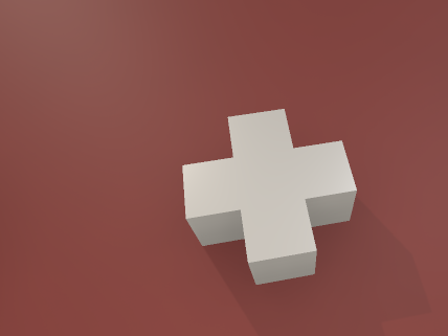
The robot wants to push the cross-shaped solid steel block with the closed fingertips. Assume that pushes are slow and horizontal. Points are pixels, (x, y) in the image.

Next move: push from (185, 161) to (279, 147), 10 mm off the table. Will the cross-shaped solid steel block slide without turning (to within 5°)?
No
